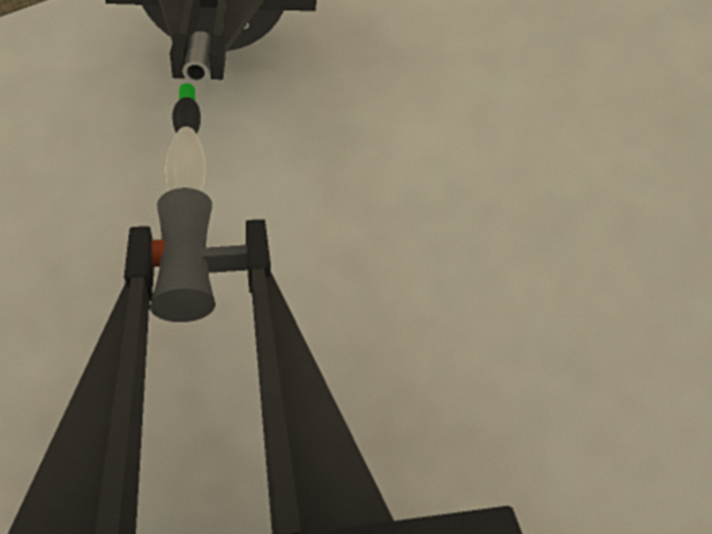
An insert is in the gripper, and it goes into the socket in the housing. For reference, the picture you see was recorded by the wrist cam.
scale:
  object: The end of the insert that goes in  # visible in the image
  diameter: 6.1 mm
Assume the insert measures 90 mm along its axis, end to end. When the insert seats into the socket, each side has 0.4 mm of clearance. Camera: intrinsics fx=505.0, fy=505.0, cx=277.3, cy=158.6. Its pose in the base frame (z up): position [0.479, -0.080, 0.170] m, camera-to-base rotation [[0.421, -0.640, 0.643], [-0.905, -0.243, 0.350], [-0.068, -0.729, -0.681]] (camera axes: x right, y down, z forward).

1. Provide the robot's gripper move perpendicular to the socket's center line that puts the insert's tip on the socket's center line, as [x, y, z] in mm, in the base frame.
[0.5, -0.9, -3.1]

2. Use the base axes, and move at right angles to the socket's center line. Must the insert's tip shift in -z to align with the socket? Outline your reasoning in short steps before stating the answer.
Move right ≈ 2.0 mm, along [0.41, -0.85, -0.33]
Move away from the camera ≈ 2.6 mm, along [-0.14, 0.30, -0.94]
z: 2.0 × -0.33 + 2.6 × -0.94 = -3.1 mm
Answer: Yes

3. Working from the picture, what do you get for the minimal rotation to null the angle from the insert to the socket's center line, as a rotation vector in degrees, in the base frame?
[-1, 2, -6]

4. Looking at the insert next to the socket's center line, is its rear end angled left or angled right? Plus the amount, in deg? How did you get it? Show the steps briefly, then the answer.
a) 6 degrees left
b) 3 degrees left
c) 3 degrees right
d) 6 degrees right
Tip at (187, 89)
50 mm back along its center line: (185, 187)
If it were straight, that would be at (168, 185)
The difference has a component of 17.1 px right
At about 3.34 px/mm, that's 17.1 / 3.34 = 5.1 mm
Its rear end leans asin(5.1 / 50) = 6° that way, so its tip points left
Answer: d

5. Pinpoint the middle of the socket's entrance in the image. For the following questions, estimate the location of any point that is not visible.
(195, 72)

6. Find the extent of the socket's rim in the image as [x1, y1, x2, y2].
[187, 65, 204, 79]

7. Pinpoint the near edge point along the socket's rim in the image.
(197, 65)

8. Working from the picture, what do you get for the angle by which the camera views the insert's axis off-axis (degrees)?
36

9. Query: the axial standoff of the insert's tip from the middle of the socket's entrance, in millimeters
16.0

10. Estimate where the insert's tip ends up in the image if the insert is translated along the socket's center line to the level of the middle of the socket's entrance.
(191, 66)
